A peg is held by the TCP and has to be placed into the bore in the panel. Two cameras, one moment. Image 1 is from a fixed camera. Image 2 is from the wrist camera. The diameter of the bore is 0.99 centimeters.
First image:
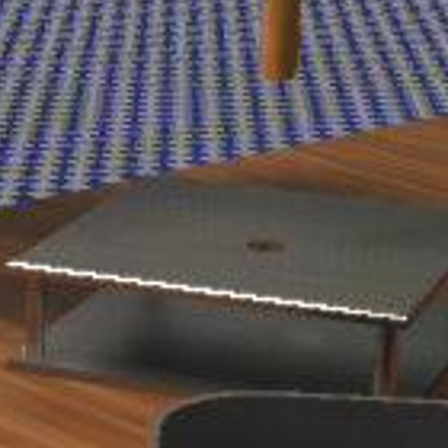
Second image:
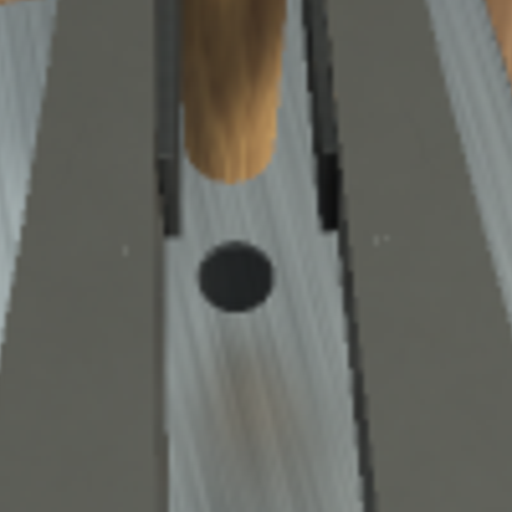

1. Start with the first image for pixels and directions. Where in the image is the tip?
x=276, y=76
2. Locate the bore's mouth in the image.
x=266, y=246
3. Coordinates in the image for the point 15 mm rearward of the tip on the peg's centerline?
x=280, y=16
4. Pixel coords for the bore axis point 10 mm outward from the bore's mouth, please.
x=267, y=208
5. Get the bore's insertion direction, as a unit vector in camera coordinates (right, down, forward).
[0.00, 0.97, 0.26]
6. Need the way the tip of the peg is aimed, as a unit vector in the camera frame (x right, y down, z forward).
[0.00, 0.95, 0.30]
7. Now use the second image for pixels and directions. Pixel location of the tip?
x=229, y=141
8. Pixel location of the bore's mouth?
x=235, y=276
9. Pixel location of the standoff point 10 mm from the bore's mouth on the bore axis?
x=234, y=252
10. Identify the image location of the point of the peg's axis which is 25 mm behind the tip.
x=232, y=28
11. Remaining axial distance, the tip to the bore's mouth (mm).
44.0 mm
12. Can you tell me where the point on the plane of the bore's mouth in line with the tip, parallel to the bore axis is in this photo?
x=235, y=272
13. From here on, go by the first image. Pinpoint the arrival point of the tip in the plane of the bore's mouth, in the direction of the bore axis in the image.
x=268, y=246
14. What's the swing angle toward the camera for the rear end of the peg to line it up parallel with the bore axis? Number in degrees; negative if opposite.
-2
